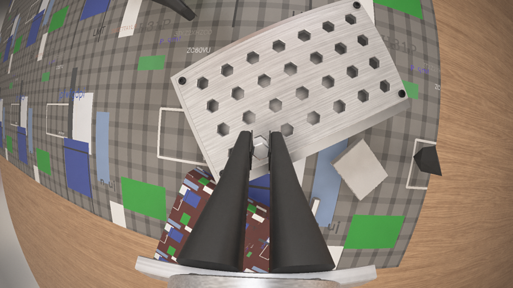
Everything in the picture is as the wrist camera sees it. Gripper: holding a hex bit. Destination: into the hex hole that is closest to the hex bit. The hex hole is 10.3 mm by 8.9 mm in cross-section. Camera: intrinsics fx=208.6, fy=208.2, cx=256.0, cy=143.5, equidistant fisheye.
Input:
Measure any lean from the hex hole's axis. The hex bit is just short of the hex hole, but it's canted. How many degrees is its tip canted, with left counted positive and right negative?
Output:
+8°
